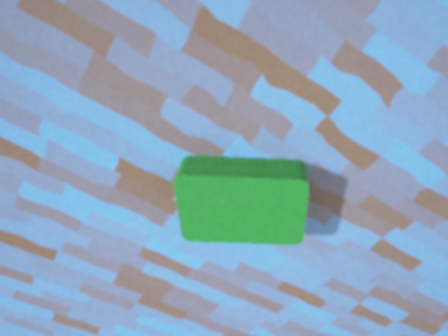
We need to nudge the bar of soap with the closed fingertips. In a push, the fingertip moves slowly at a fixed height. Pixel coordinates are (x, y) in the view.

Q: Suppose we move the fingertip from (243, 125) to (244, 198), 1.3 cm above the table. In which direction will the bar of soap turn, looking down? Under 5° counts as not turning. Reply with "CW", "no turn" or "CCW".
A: no turn
